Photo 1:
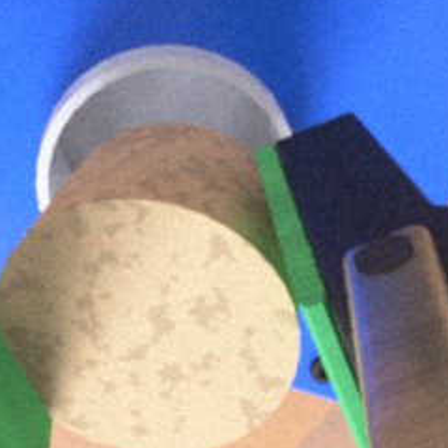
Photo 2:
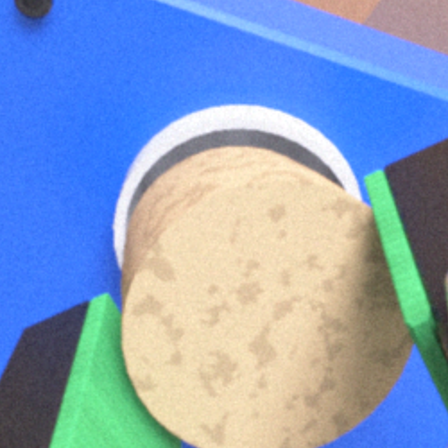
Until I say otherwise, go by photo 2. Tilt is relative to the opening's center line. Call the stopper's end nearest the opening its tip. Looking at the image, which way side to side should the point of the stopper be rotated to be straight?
Right

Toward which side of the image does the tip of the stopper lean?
Left

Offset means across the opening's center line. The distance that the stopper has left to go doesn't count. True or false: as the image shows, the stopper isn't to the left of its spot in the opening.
False

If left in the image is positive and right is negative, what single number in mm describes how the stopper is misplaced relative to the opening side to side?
+0.8 mm

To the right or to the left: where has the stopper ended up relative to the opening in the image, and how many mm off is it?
To the left, 0.8 mm

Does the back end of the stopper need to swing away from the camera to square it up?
Yes

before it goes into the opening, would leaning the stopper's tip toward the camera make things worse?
no

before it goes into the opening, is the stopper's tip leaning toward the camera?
no

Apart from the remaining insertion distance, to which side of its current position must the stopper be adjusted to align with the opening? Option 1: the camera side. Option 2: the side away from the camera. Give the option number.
2
